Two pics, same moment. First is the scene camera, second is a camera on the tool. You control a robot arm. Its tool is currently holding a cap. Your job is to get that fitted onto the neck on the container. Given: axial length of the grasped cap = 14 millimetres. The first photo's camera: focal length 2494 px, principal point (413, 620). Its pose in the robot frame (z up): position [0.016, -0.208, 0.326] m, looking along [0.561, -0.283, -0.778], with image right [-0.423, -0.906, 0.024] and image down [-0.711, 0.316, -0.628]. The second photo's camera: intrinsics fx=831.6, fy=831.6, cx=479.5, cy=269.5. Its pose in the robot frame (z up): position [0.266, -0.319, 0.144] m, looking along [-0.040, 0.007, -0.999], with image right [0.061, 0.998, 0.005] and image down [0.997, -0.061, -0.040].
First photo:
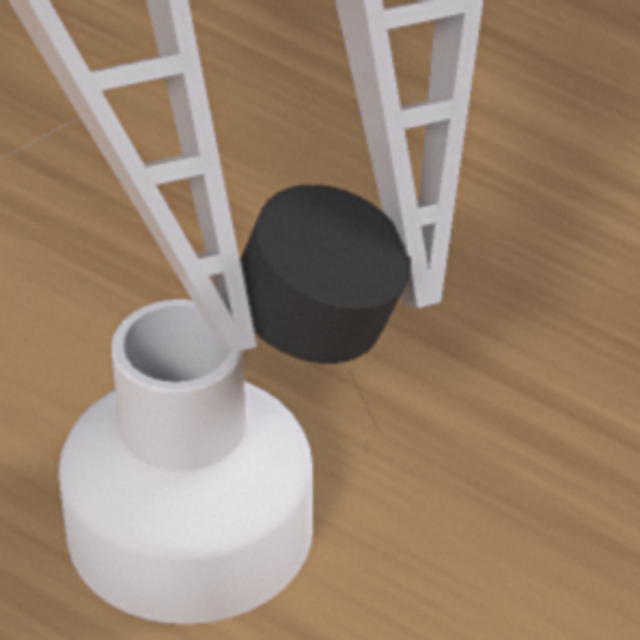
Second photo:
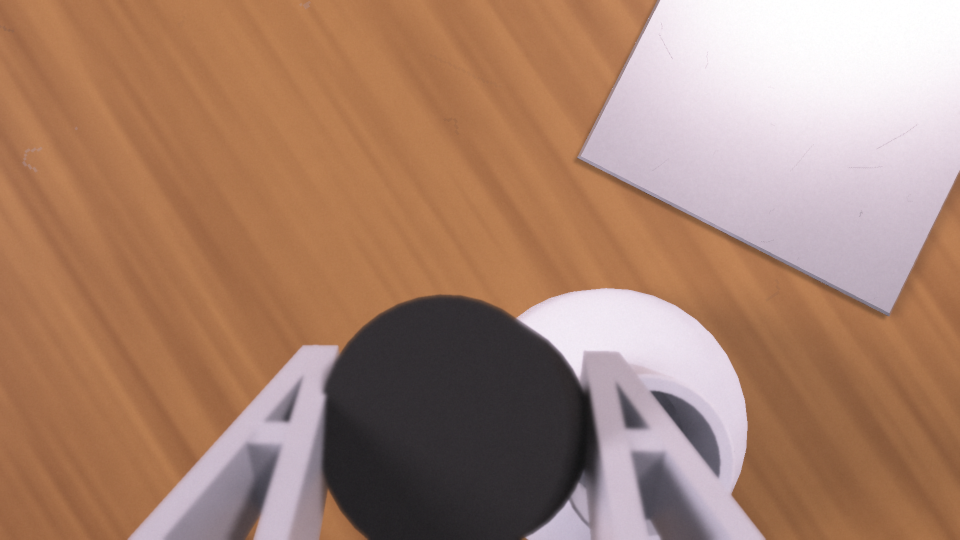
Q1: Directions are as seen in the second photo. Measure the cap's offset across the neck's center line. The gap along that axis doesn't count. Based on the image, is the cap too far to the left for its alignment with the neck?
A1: Yes
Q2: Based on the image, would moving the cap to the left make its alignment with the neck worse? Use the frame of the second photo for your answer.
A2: Yes
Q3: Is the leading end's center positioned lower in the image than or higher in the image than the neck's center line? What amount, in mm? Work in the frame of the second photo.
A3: 5.0 mm higher
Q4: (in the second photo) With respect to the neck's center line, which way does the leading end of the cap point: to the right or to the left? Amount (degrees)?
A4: 16 degrees right
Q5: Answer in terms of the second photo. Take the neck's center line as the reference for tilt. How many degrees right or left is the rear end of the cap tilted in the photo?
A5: 16° left.
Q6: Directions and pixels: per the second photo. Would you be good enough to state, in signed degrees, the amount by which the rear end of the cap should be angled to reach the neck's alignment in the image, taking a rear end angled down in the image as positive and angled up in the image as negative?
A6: +10°
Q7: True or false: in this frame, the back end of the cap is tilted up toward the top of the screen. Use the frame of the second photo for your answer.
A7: True
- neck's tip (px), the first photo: (177, 343)
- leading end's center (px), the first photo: (307, 302)
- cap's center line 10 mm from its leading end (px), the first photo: (327, 261)
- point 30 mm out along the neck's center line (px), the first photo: (167, 200)
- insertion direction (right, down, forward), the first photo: [-0.02, 0.63, 0.78]
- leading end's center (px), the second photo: (476, 428)
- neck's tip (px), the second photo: (648, 462)
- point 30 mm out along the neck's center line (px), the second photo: (723, 532)
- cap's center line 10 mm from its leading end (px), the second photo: (449, 426)
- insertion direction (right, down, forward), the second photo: [0.00, 0.04, 1.00]
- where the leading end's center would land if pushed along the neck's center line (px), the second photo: (476, 420)
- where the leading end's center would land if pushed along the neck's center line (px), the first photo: (308, 333)
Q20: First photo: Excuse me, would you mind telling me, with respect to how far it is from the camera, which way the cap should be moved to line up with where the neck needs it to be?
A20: Nearer the camera
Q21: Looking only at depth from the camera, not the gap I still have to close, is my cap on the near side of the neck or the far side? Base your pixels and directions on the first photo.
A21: It's on the far side.
